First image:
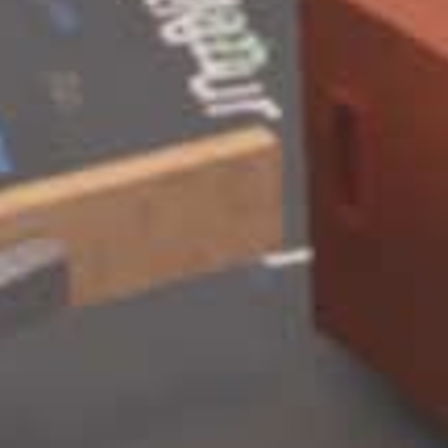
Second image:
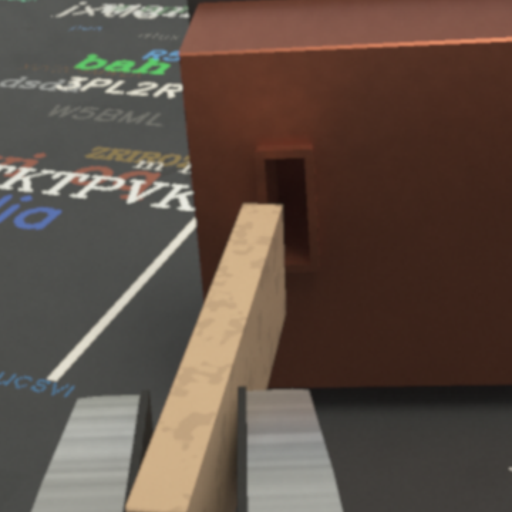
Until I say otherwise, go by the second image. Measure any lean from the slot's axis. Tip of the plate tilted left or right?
Right

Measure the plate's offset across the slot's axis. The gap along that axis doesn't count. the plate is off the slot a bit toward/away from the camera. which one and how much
away, 2.7 mm

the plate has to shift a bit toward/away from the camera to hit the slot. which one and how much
toward, 2.7 mm

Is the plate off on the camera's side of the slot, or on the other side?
the other side

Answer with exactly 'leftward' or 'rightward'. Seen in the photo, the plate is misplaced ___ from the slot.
leftward

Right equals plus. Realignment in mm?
3.0 mm

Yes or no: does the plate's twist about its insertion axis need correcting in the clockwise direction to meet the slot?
No
